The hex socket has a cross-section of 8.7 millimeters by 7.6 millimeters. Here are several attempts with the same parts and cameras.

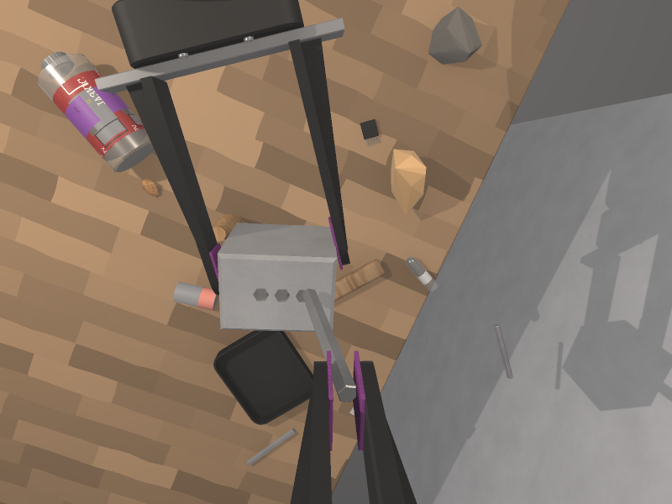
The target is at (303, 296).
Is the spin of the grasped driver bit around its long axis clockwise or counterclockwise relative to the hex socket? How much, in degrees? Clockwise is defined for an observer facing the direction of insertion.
13.4° clockwise
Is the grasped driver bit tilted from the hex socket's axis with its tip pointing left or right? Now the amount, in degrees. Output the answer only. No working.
10.9° left
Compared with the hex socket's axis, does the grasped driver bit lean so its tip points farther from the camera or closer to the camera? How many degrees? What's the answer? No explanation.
0.3° closer
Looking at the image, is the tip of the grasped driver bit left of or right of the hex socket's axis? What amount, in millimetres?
3.2 mm right
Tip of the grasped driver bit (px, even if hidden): (309, 294)
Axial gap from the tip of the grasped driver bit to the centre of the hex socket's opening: 3.3 mm

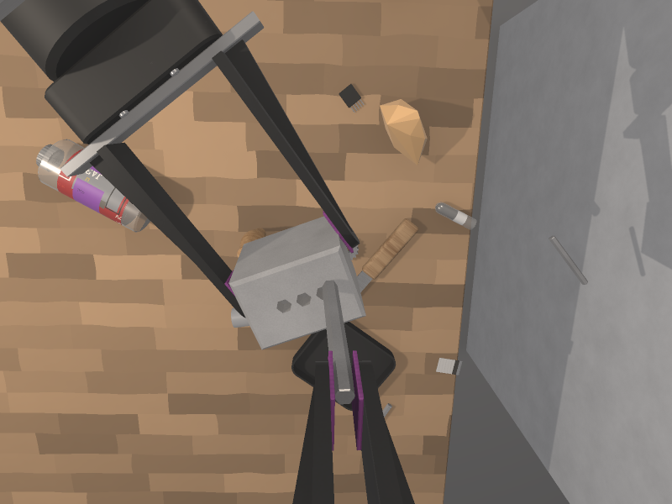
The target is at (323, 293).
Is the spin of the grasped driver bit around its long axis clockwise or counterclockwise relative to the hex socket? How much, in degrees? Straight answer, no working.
17.9° clockwise
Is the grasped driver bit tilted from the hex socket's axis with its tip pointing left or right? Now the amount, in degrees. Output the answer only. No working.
1.0° left
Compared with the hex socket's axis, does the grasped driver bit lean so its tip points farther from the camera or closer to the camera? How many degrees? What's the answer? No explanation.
2.8° closer
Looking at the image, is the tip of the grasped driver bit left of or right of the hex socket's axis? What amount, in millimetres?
3.6 mm right
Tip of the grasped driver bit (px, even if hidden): (329, 285)
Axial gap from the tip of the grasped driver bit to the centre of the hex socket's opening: 1.3 mm

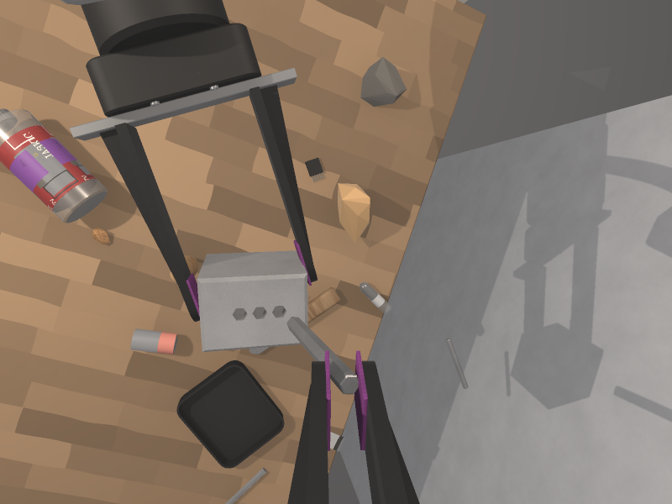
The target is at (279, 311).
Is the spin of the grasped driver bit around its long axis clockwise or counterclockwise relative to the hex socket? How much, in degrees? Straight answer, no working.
11.8° clockwise
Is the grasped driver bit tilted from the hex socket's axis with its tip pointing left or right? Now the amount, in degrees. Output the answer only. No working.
10.1° left
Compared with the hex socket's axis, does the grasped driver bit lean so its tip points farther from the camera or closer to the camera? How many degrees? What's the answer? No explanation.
4.9° farther
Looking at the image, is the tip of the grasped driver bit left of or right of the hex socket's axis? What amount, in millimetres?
6.6 mm right
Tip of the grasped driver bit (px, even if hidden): (293, 323)
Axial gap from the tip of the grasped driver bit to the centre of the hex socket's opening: 25.1 mm
